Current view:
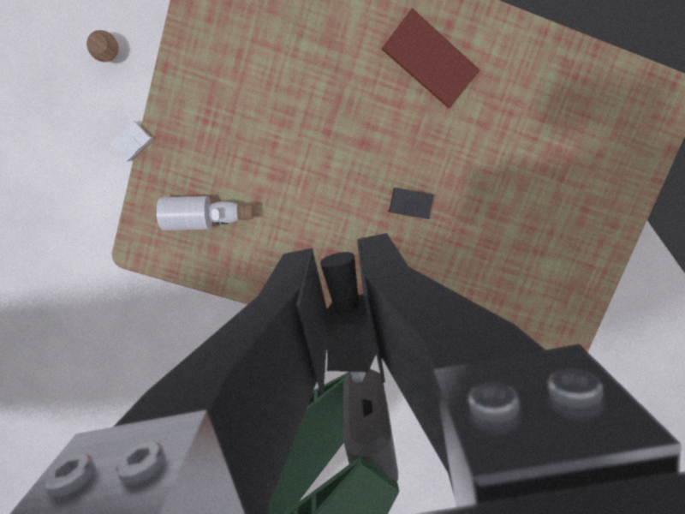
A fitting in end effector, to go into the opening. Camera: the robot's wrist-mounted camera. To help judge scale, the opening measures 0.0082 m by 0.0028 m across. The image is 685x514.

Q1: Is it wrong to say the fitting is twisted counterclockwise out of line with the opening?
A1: Yes

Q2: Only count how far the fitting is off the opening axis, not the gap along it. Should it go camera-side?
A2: Yes.

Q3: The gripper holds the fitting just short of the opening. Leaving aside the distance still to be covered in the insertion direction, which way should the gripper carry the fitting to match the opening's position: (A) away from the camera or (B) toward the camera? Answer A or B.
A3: B
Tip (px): [361, 377]
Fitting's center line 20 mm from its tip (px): [349, 317]
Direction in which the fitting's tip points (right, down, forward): [0.18, 0.93, 0.32]
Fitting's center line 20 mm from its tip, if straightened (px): [348, 317]
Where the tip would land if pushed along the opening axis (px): [366, 402]

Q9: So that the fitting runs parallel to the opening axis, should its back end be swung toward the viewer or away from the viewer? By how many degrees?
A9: 0°
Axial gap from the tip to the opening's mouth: 9.0 mm
